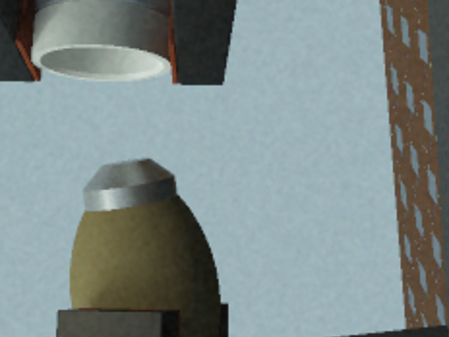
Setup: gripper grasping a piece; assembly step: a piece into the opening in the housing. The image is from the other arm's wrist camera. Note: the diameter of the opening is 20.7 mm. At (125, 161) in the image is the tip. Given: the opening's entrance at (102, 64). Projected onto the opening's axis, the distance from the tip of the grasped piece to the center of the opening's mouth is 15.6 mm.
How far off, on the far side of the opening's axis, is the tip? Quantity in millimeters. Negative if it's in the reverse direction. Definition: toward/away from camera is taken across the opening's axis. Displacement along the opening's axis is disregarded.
14.6

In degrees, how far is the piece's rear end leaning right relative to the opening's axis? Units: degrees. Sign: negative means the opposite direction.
12

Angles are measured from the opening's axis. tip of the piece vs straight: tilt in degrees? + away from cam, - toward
-11°

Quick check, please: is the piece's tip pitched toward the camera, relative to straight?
Yes
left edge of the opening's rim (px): (44, 61)
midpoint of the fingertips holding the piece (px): (153, 306)
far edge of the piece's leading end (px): (124, 160)
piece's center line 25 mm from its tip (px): (145, 288)
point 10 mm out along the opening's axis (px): (99, 118)
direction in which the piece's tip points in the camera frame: [-0.16, -0.99, 0.02]
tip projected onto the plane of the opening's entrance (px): (128, 84)
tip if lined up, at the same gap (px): (97, 149)
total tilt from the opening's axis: 16°
